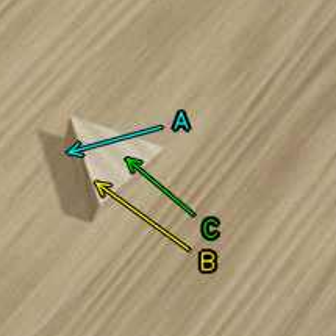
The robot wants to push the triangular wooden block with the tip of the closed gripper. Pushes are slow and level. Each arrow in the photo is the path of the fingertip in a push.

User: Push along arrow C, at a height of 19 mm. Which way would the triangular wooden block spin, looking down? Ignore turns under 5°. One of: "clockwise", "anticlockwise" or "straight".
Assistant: anticlockwise
